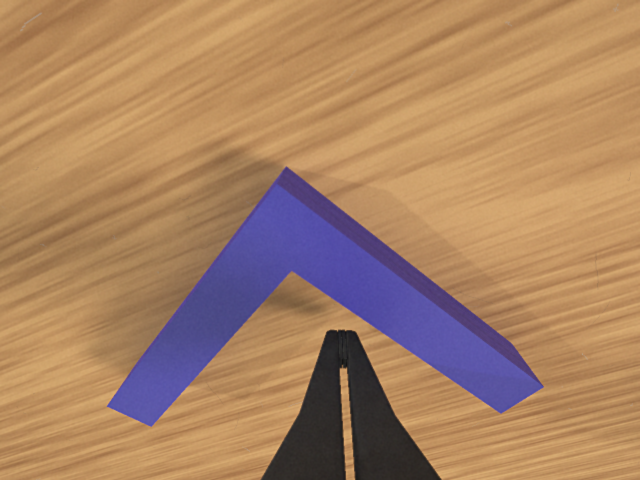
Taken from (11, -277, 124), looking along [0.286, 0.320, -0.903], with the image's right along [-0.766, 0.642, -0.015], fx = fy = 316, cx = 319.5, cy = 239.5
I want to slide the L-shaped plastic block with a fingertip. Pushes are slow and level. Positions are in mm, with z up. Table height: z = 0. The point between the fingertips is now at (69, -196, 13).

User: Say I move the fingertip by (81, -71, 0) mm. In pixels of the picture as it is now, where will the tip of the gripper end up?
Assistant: (104, 327)

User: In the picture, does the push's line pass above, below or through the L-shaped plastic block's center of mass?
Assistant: Below it

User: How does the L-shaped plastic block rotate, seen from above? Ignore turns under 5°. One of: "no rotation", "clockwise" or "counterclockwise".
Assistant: clockwise

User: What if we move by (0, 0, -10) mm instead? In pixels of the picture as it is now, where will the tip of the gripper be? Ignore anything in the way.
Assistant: (340, 319)

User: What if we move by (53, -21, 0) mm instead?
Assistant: (227, 361)

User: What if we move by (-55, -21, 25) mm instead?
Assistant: (443, 261)

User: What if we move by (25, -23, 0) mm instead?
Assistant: (266, 329)
